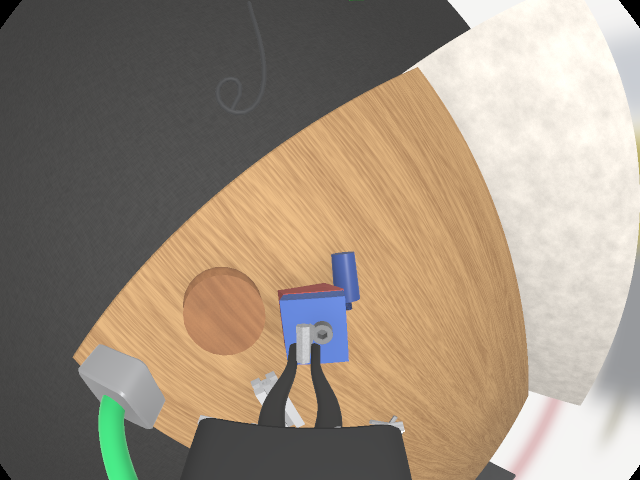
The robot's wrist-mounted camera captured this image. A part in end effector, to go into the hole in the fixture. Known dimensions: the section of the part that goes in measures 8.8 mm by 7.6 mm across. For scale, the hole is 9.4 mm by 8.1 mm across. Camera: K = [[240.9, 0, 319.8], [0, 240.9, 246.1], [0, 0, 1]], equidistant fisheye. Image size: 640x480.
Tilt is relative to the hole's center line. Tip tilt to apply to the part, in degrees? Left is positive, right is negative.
+2°
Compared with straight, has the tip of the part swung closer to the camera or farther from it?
farther
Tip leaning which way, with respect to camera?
Away from the camera.
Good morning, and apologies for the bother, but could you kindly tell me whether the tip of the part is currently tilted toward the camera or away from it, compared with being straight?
Away
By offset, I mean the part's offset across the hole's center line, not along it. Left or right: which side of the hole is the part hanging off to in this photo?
left
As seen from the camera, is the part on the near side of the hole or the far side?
near
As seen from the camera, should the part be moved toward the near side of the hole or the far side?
far
